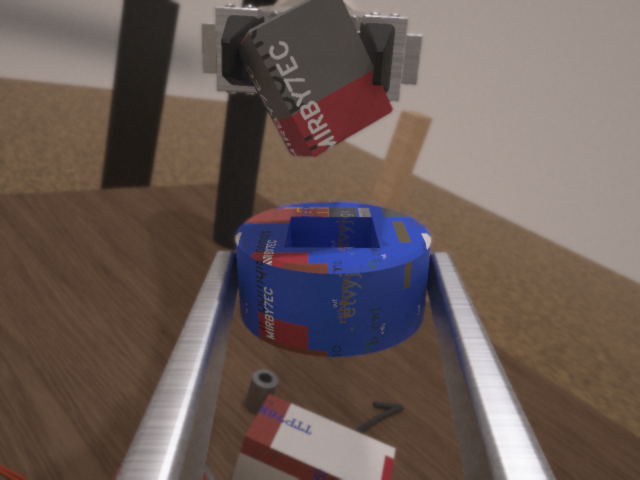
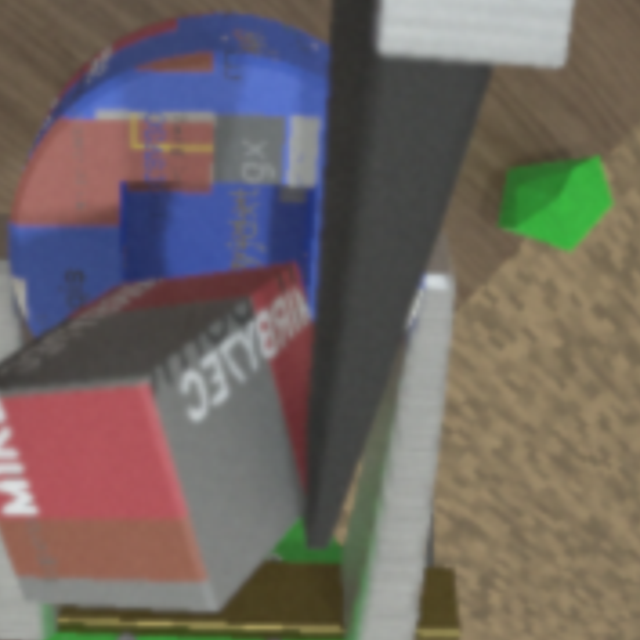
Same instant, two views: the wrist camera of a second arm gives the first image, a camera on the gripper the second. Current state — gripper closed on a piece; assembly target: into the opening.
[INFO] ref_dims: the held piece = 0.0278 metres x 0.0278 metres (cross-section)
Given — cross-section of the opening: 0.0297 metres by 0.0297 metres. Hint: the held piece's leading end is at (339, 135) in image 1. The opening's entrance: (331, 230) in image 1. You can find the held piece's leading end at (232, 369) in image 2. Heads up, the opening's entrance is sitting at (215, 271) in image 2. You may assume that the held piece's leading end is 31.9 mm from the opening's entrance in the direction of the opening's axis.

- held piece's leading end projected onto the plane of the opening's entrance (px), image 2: (229, 270)
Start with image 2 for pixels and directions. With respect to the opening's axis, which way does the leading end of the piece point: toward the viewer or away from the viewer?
away
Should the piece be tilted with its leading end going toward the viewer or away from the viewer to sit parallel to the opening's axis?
toward
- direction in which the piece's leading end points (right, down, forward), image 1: [0.46, 0.84, 0.29]
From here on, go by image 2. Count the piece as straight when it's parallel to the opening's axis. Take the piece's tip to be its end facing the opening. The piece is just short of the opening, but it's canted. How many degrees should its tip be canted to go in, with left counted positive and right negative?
+28°
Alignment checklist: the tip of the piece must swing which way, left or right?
left
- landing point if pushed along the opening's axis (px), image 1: (338, 230)
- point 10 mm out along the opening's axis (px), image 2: (215, 299)
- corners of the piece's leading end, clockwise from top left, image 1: (294, 155), (359, 118), (391, 112), (315, 156)
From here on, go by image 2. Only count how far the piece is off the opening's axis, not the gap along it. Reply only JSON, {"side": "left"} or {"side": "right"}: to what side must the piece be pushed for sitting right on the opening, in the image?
{"side": "left"}
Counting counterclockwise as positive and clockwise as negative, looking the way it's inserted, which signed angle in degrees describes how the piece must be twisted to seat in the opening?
-20°
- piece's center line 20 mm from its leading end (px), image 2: (156, 434)
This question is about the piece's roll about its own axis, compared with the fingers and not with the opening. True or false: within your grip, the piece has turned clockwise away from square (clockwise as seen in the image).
False
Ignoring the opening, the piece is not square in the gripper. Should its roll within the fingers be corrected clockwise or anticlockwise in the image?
Clockwise
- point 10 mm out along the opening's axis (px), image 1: (331, 202)
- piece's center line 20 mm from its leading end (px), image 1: (309, 76)
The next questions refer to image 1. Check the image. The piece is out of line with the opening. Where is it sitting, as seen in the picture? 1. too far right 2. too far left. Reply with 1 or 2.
1
